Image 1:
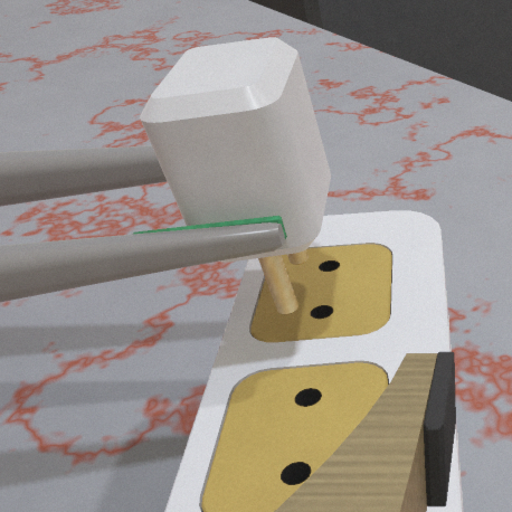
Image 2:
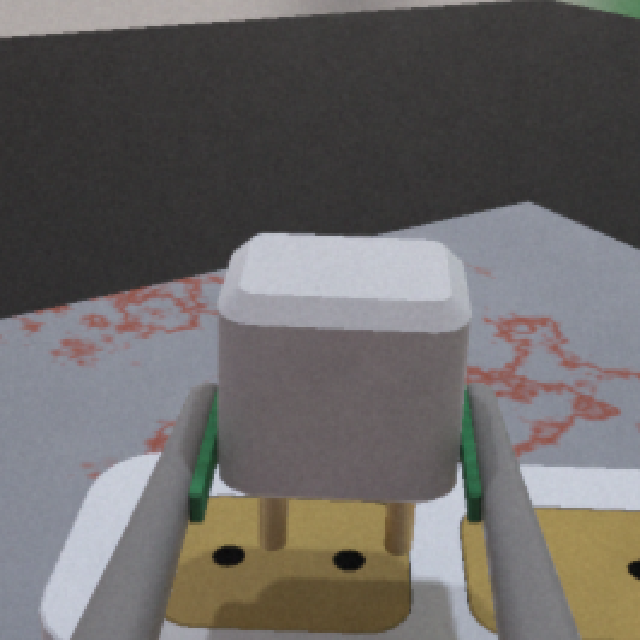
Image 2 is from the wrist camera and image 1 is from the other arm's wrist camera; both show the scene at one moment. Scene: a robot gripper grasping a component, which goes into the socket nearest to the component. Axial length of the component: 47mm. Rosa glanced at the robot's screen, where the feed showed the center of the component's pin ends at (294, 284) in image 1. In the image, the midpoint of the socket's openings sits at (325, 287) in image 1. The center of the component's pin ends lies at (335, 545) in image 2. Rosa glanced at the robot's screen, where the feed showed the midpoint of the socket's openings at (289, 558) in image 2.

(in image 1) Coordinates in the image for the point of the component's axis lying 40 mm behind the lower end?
(233, 106)

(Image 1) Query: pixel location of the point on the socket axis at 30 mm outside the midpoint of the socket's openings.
(299, 168)

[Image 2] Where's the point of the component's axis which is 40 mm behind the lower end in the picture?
(345, 313)

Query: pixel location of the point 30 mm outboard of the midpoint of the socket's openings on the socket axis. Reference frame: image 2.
(293, 388)

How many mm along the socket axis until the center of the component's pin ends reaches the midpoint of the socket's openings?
6.6 mm

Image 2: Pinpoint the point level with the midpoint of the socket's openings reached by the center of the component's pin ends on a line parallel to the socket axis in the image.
(334, 581)

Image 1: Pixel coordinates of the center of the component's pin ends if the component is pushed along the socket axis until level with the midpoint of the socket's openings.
(300, 308)

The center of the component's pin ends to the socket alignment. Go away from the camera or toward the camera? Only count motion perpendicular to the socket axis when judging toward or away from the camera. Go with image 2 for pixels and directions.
Away

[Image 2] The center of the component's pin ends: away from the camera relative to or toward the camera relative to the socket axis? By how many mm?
Toward, 5.3 mm

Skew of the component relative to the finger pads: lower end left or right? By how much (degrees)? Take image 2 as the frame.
Left, 2.7 degrees

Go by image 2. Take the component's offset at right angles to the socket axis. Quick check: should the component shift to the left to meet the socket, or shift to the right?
It should shift to the left.

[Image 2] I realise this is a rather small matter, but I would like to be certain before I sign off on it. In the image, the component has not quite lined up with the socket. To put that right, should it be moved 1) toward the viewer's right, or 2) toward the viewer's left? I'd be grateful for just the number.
2

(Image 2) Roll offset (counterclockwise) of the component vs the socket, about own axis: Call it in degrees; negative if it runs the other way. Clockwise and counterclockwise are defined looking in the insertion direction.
0.0

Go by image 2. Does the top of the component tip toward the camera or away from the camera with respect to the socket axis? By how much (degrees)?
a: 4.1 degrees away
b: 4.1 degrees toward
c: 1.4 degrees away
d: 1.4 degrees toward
b

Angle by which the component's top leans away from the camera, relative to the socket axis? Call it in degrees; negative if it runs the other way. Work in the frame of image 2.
-4.1
